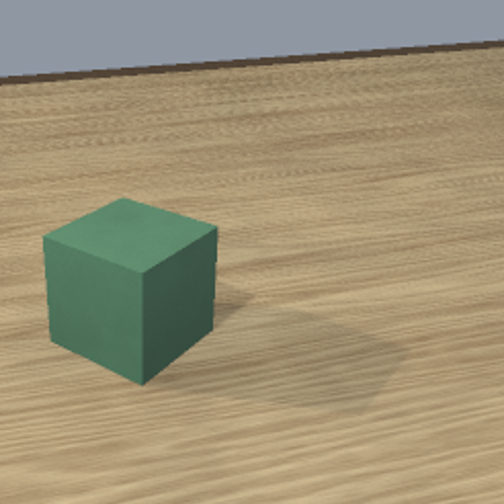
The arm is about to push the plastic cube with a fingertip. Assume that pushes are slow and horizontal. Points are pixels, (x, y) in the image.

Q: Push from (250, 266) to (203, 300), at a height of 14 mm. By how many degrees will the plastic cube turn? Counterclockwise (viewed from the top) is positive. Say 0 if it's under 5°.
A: -13
